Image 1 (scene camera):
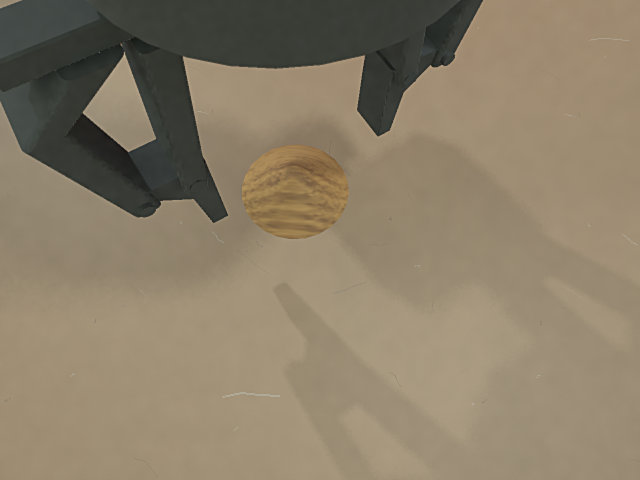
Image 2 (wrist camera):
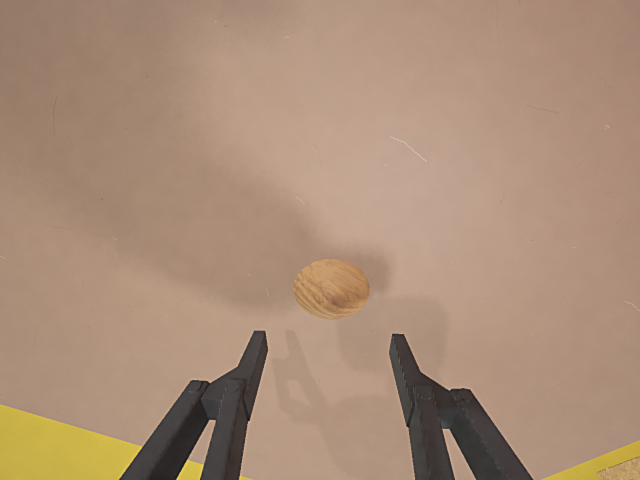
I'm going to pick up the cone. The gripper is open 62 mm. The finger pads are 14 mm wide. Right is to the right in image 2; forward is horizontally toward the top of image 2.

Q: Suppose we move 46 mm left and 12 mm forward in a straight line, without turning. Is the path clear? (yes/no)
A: yes
